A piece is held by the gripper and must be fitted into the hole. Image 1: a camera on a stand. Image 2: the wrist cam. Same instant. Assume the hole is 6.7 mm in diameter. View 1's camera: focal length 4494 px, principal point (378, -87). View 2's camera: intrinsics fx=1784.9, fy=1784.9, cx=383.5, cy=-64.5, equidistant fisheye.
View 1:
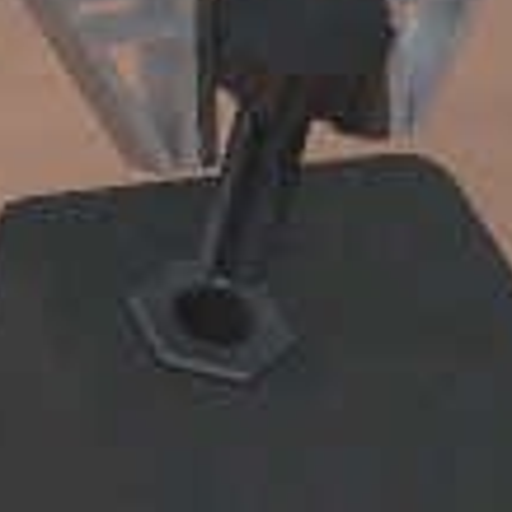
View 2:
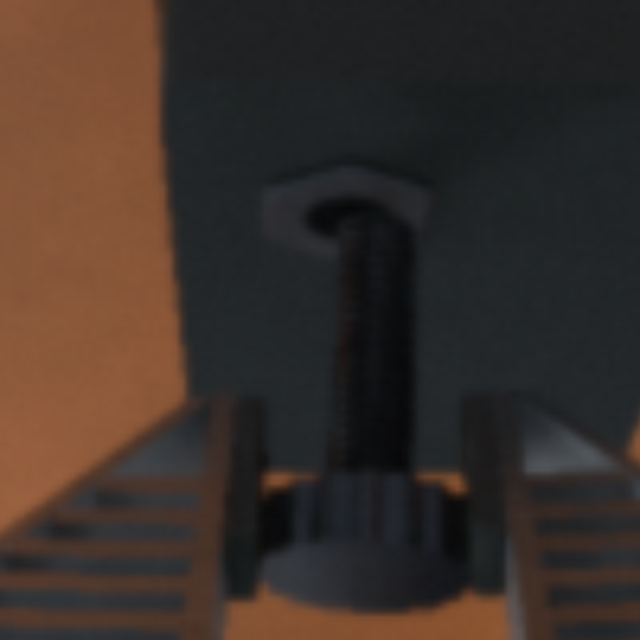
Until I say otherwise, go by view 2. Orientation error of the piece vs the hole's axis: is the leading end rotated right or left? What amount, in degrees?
3° right
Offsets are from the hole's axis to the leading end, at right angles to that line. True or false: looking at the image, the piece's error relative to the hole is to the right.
True
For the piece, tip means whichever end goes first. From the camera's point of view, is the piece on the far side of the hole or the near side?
The near side
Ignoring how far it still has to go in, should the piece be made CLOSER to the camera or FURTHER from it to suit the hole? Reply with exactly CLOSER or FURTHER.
FURTHER
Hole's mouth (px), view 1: (214, 315)
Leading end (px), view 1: (231, 264)
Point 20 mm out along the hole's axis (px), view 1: (282, 131)
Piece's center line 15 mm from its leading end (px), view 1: (271, 126)
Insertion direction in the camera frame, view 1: [-0.28, 0.76, 0.59]
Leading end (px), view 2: (379, 231)
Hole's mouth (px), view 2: (349, 219)
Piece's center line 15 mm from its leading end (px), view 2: (372, 420)
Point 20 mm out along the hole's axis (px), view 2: (352, 470)
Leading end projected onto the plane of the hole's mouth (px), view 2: (379, 200)
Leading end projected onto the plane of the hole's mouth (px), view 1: (223, 287)
